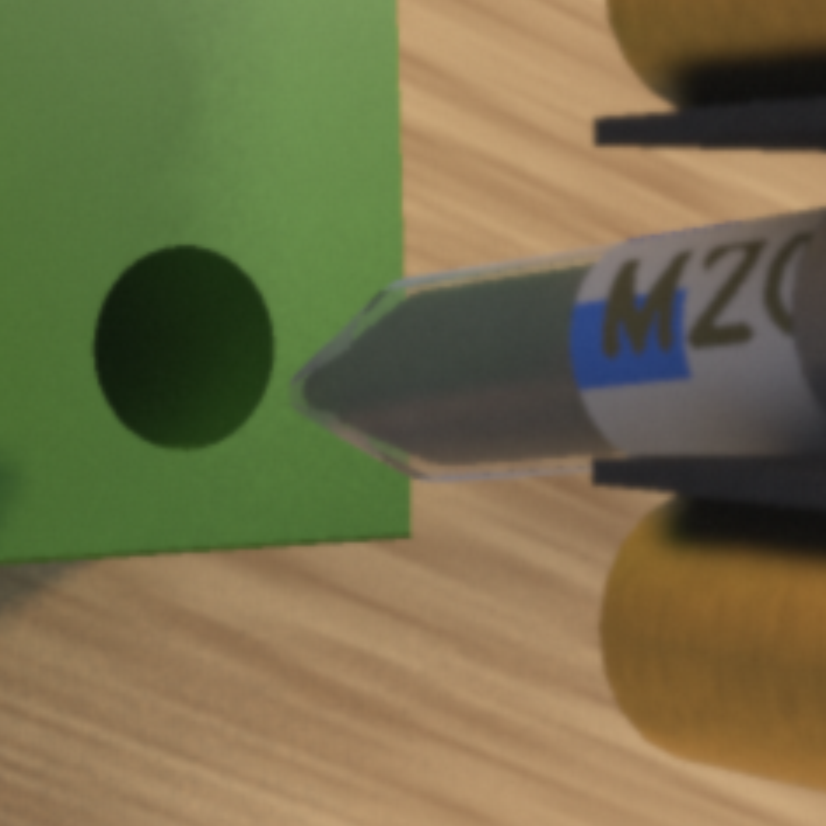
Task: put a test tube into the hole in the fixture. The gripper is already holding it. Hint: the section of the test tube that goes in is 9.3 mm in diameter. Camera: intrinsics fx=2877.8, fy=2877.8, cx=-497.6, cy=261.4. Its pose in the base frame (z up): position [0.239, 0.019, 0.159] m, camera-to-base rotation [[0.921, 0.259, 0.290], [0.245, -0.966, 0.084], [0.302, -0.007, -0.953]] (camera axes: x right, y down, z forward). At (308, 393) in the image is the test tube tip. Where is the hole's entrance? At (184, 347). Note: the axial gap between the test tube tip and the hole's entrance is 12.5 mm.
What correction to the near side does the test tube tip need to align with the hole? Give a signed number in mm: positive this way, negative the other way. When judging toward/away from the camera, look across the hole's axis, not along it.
-1
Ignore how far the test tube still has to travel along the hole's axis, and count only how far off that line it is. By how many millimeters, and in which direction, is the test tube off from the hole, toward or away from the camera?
1 mm toward the camera
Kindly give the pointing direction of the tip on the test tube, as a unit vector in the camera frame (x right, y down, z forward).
[-0.40, 0.12, 0.91]
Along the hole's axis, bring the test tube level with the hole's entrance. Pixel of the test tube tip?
(170, 384)
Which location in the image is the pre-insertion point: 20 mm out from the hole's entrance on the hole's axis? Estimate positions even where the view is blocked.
(419, 357)
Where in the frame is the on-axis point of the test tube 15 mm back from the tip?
(539, 365)
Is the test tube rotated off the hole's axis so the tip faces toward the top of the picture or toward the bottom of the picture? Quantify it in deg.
7 deg down
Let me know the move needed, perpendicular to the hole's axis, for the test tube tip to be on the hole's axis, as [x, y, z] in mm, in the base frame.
[0.3, 2.0, 0.0]
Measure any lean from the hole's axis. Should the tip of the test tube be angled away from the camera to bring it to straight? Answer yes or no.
yes
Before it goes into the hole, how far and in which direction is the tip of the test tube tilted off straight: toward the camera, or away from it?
6° toward the camera
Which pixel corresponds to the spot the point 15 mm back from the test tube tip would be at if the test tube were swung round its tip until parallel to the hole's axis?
(510, 406)
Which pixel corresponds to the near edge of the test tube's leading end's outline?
(288, 391)
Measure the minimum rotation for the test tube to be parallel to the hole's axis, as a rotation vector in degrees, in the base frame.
[8, -4, 0]
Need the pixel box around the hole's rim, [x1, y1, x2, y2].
[93, 245, 274, 450]
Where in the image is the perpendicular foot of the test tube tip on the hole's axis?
(324, 353)
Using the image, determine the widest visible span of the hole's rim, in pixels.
205
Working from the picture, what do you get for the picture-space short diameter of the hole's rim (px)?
180
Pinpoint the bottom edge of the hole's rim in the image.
(179, 450)
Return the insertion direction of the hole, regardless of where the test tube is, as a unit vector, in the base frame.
[0.00, 0.00, -1.00]
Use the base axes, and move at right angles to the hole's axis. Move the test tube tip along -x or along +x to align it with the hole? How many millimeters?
0 mm
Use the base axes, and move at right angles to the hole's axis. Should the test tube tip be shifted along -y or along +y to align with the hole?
+y
